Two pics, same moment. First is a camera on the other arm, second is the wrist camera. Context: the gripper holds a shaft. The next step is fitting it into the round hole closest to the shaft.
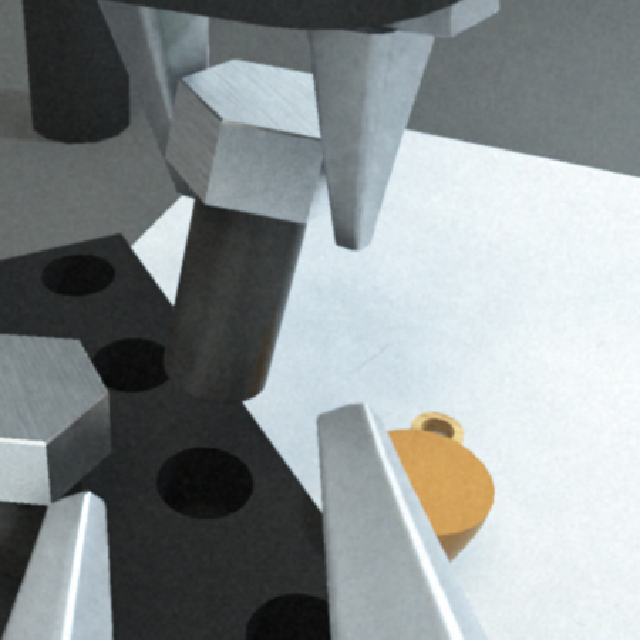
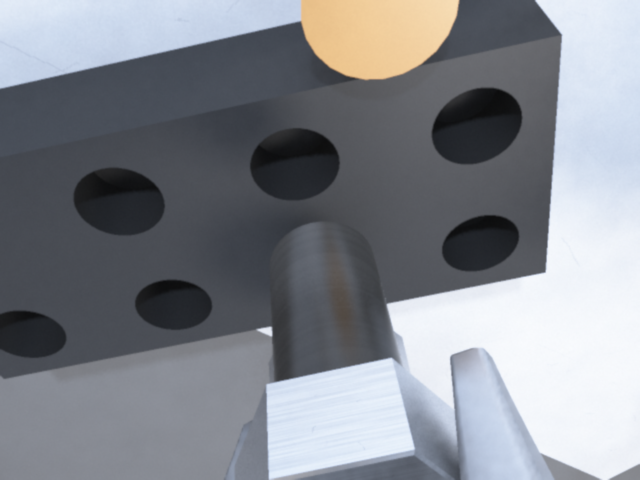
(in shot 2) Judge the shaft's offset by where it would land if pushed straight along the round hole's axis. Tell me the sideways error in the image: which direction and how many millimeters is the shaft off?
Right, 3.8 mm
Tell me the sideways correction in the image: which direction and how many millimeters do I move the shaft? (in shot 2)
Left, 3.8 mm
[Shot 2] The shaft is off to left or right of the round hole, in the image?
Right
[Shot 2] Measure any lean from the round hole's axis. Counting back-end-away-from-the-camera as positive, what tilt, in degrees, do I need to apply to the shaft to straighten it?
9 degrees
